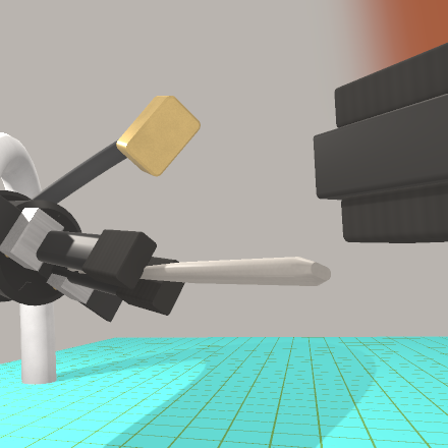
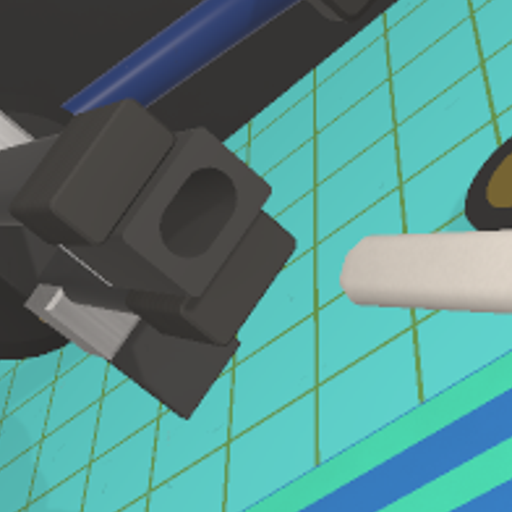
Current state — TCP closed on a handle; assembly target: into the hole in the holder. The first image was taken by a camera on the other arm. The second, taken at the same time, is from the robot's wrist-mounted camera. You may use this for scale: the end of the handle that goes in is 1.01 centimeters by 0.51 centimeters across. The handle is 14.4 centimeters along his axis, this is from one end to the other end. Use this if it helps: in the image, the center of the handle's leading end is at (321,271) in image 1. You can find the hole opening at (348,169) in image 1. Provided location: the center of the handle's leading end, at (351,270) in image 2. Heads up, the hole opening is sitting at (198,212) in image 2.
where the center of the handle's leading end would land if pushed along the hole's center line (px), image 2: (344,269)
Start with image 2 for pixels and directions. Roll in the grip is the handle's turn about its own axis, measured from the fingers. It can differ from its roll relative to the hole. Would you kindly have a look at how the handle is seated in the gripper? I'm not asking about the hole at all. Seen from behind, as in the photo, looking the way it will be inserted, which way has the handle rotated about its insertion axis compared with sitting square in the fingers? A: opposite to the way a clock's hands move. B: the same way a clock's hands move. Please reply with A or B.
B
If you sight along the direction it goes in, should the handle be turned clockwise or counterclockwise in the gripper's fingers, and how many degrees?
Counterclockwise, 12 degrees
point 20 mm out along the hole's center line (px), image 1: (286,182)
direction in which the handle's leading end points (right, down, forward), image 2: [-0.36, -0.09, 0.93]
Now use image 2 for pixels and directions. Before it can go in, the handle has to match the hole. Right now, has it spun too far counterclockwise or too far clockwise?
counterclockwise
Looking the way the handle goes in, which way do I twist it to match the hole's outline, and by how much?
Clockwise, 20°
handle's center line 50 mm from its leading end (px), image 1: (193,272)
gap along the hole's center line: 2.2 mm
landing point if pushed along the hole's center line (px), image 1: (328,271)
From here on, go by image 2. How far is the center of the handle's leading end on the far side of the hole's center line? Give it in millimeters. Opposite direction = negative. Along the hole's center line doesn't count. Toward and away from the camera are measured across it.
23.3
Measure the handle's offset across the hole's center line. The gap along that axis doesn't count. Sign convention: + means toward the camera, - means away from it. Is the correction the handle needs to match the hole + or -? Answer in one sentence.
The correction is +.
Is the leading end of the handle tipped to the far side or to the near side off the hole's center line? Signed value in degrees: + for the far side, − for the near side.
-3
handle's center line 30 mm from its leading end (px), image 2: (482,271)
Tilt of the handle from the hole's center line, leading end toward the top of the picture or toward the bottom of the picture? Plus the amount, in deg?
down, 1 deg
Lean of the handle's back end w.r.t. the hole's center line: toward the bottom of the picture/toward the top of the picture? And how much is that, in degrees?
up, 1 deg
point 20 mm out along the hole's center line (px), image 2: (258,210)
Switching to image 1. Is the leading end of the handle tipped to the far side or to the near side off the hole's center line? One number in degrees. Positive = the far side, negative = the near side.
3
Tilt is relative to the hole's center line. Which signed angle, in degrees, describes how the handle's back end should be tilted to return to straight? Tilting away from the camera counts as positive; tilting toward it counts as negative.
+3°
